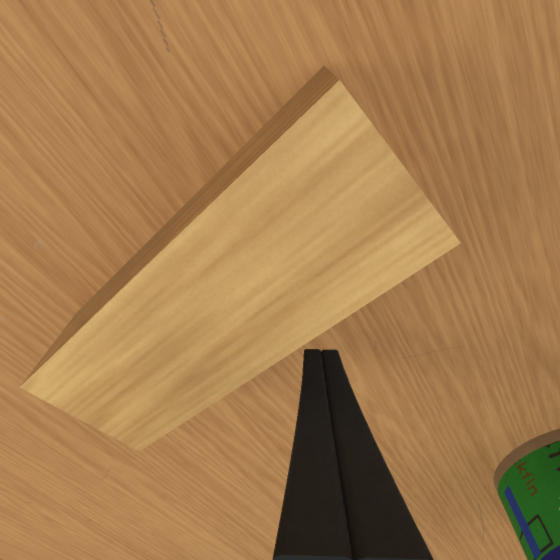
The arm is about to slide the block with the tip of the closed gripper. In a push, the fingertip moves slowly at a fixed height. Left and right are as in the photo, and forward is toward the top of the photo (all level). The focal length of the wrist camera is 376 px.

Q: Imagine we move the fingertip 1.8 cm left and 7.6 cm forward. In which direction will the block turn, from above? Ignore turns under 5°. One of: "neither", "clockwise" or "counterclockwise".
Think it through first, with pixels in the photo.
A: The push goes from [319, 360] to [262, 130].
In the photo, it goes mostly up.
The center of mass is at [217, 287]. Projected to the push's height, it's at [220, 277].
The push's line passes right of the center of mass.
Pushing up, right of the center of mass, turns it counterclockwise.
Answer: counterclockwise

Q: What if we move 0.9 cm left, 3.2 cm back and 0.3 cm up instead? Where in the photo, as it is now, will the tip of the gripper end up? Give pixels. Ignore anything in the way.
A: [292, 423]

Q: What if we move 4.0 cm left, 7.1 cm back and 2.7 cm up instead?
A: [211, 540]
